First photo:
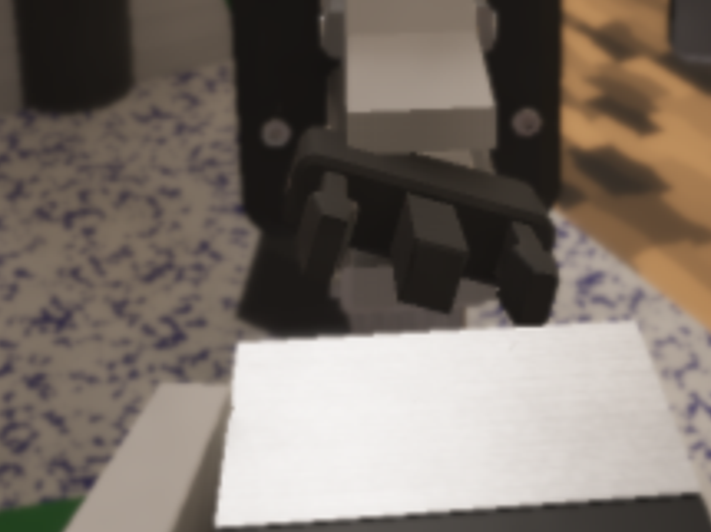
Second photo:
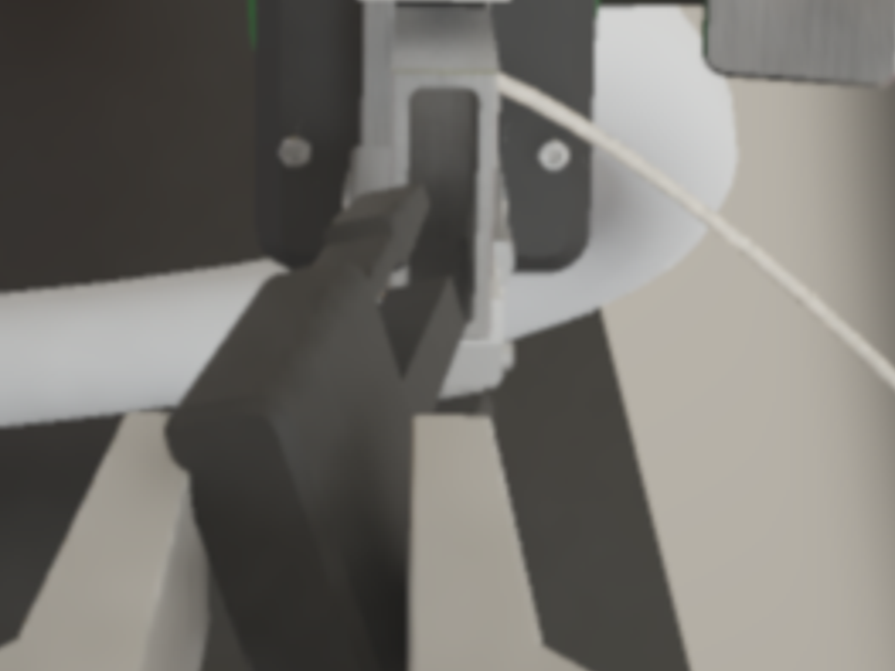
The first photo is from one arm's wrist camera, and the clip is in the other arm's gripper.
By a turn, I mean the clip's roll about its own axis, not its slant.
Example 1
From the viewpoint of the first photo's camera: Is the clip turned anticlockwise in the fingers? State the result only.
no
